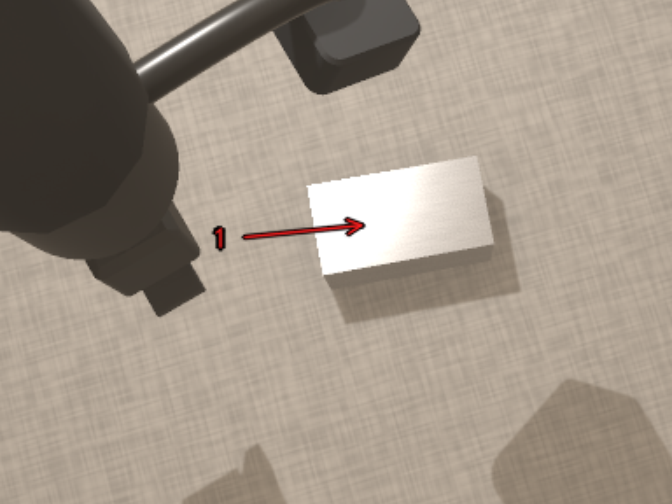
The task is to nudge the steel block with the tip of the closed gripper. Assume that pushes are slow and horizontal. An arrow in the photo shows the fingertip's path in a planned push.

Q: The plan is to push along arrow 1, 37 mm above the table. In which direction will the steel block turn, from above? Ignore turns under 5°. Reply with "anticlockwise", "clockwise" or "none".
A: none
